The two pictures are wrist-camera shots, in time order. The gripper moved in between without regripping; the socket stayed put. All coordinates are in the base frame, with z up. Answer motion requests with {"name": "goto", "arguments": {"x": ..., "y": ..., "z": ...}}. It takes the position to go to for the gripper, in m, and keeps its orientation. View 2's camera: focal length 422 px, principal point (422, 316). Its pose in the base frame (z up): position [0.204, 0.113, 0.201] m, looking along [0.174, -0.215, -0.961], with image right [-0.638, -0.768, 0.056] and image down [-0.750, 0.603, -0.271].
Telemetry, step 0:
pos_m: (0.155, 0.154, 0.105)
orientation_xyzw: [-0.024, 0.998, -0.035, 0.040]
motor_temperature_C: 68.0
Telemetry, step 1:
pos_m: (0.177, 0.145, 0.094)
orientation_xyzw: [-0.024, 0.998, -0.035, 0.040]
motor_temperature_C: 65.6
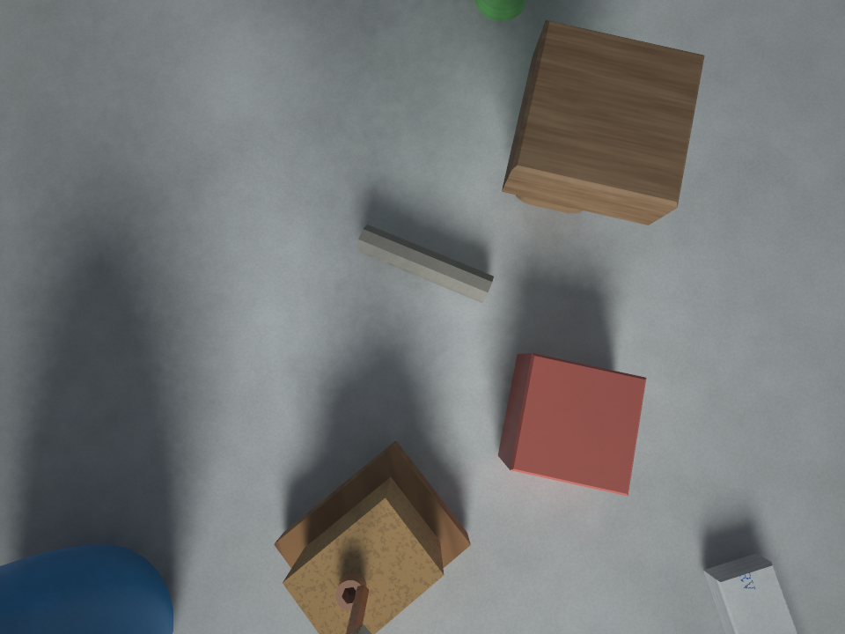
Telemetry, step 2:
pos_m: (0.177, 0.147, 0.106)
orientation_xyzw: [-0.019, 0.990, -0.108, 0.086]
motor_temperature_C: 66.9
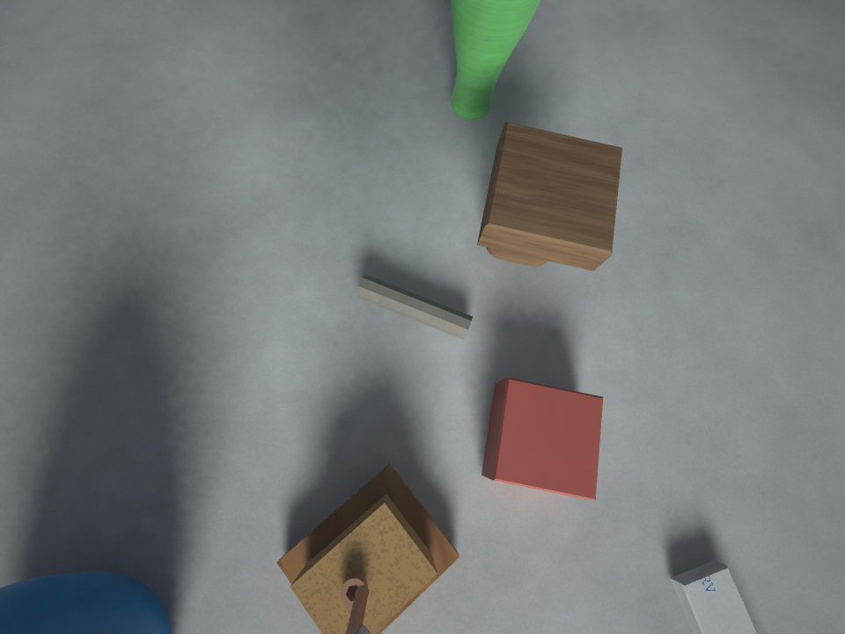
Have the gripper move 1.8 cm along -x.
{"name": "goto", "arguments": {"x": 0.159, "y": 0.147, "z": 0.106}}

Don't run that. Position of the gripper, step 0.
(0.155, 0.154, 0.105)
